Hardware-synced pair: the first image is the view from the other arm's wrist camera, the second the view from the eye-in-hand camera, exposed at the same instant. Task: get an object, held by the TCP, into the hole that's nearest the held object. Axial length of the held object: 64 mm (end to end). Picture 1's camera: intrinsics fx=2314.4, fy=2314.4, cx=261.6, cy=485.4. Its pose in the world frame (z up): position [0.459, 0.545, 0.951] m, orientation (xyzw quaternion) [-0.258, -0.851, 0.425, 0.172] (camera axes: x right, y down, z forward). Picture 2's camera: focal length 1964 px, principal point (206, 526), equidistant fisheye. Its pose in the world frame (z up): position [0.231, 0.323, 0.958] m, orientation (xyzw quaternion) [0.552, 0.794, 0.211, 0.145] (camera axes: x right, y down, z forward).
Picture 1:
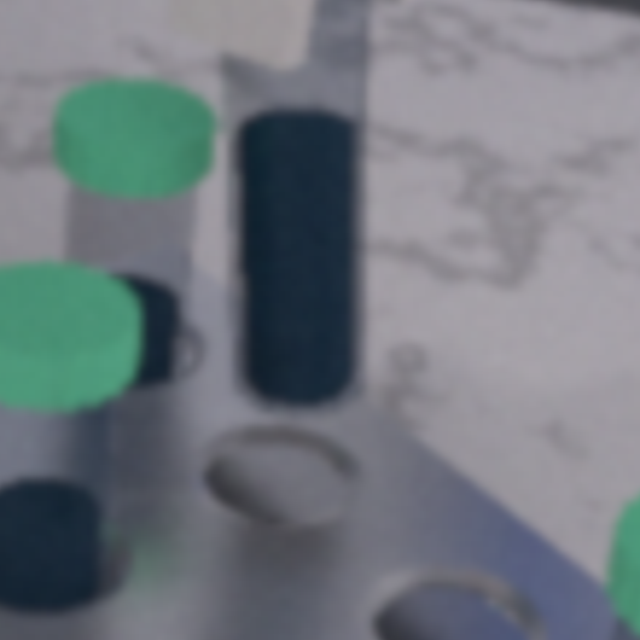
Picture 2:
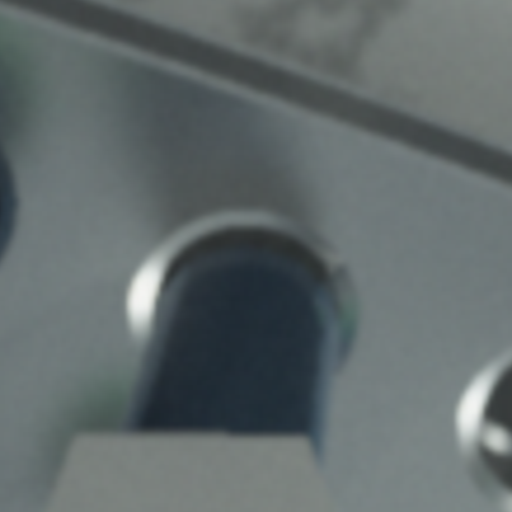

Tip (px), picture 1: (299, 387)
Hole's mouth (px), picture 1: (276, 473)
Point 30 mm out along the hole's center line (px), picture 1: (295, 273)
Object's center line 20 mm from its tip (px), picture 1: (297, 246)
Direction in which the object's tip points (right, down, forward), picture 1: [0.02, 0.85, 0.53]
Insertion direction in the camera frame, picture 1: [-0.07, 0.81, 0.58]
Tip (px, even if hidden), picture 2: (247, 327)
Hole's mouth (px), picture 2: (245, 317)
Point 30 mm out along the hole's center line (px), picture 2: (252, 457)
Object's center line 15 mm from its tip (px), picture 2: (232, 397)
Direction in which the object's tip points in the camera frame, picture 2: [0.11, -0.49, 0.86]
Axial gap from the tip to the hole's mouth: 11 mm
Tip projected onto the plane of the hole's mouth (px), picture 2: (244, 281)
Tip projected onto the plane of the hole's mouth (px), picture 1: (292, 459)

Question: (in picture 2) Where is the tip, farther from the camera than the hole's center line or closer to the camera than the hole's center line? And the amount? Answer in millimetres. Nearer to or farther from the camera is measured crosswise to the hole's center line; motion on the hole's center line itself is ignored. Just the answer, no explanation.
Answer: 4 mm closer

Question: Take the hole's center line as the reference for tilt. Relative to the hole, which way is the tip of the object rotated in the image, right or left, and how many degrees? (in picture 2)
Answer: Right, 6 degrees

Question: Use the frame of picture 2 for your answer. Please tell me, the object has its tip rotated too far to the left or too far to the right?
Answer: Too far to the right.

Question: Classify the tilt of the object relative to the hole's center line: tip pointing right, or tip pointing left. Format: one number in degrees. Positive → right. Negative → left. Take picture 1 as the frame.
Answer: 5

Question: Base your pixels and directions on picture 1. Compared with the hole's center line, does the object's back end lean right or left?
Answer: Left

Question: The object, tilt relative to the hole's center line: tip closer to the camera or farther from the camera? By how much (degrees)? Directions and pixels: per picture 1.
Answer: 3° closer

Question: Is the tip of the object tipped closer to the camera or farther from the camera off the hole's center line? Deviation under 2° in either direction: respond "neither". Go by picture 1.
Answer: Closer
